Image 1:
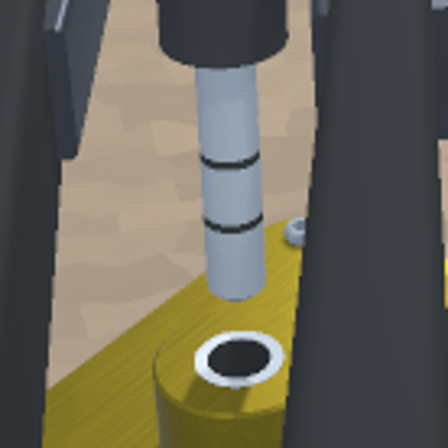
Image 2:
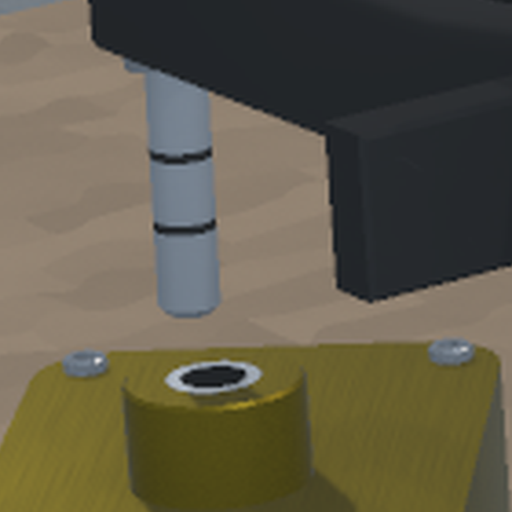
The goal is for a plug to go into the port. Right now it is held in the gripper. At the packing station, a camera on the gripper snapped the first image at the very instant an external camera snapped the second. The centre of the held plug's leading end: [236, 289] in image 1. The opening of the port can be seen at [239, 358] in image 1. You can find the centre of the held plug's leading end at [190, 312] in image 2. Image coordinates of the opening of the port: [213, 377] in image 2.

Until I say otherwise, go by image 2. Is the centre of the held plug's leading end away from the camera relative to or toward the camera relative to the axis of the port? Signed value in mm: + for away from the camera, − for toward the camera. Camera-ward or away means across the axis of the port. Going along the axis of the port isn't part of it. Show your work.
Image 2: tip at [190, 312], port at [213, 377]
Image 1: tip at [236, 289], port at [239, 358]
Let g be the gap along the axis, d the offset away from image 2's camera, and s the offset to the right in image 2
s ≈ -1.8 mm
In image 2 it looks 6.7 mm out along the axis: 0.95 g + 0.32 d = 6.7
In image 1 it looks 0.4 mm across the axis (right is positive): 0.55 d + 0.84 s = 0.4
Solving: g = 5.9 mm, d = 3.5 mm
Answer: 3.5

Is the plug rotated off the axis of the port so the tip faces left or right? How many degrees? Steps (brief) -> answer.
Tip at [190, 312]
20 mm back along its center line: [178, 121]
If it were straight, that would be at [174, 122]
The difference has a component of 4.4 px right
At about 9.99 px/mm, that's 4.4 / 9.99 = 0.4 mm
Its back end leans asin(0.4 / 20) = 1° that way, so its tip points left
Answer: Left, 1°
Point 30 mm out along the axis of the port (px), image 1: [218, 109]
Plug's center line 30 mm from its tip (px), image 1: [223, 39]
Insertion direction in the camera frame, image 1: [0.06, 0.94, 0.33]
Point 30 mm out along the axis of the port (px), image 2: [190, 92]
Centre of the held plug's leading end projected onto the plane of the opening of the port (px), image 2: [194, 367]
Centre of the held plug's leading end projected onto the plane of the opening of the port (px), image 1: [240, 335]
